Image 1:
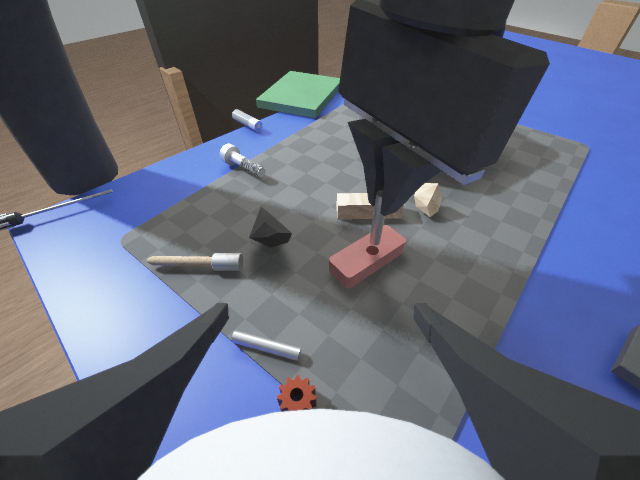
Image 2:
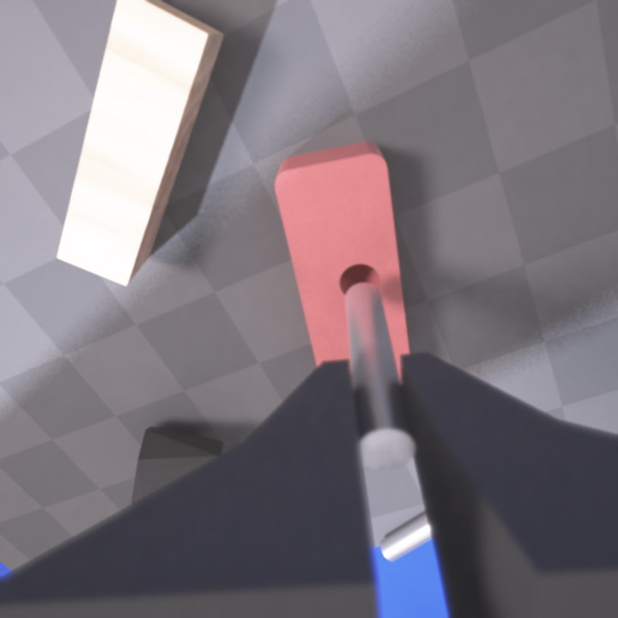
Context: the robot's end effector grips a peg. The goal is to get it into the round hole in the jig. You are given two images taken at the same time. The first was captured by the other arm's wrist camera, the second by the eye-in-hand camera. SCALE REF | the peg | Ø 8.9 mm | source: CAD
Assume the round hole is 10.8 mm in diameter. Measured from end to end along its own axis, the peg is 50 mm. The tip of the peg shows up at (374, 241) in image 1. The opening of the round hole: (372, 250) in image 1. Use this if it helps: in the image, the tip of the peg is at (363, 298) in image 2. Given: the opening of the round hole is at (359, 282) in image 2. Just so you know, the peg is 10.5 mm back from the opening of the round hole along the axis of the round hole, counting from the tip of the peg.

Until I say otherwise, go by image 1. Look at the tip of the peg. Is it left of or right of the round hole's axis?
Right
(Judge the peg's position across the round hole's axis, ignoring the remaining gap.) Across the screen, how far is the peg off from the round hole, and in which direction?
1 mm to the right
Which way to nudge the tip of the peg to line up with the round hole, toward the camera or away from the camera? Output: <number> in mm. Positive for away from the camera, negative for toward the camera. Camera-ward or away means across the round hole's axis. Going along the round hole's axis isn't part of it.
0
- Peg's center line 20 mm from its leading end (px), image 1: (377, 224)
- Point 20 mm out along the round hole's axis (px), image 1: (375, 233)
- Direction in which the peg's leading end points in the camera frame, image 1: [0.00, 0.67, 0.74]
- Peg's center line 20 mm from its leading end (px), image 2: (370, 343)
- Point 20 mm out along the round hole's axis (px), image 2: (365, 321)
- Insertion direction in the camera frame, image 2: [0.03, -0.49, 0.87]
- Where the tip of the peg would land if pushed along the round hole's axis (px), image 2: (360, 280)
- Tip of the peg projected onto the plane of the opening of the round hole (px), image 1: (373, 250)
